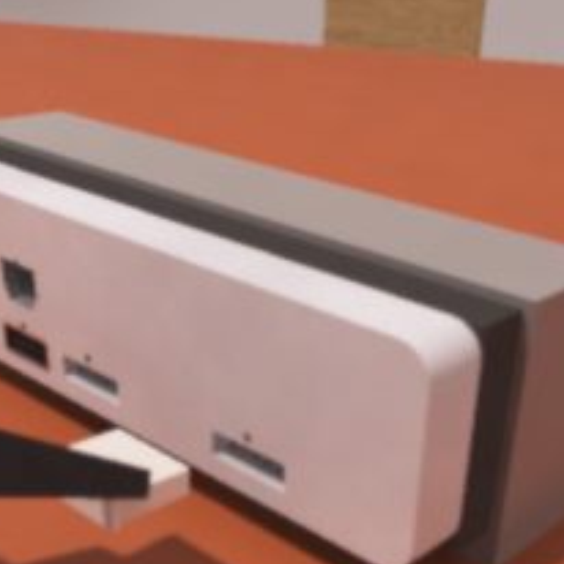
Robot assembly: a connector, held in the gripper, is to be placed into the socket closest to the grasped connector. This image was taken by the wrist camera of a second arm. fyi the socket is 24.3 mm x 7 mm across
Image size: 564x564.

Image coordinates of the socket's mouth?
[247, 460]
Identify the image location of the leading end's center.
[153, 460]
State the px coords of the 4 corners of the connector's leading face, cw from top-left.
[118, 428], [190, 467], [189, 495], [119, 454]
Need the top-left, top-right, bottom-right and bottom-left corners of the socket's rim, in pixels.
[212, 429], [285, 466], [284, 492], [212, 455]
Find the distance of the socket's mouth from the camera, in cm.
23.2 cm
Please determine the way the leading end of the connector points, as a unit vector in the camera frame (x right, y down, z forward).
[0.68, -0.30, 0.67]
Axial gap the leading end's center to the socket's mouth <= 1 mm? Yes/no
No
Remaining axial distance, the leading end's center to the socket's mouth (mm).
23.8 mm
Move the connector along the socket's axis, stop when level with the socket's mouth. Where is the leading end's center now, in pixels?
[232, 426]
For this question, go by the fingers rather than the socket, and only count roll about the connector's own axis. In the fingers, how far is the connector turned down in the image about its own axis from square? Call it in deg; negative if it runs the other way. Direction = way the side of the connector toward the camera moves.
21
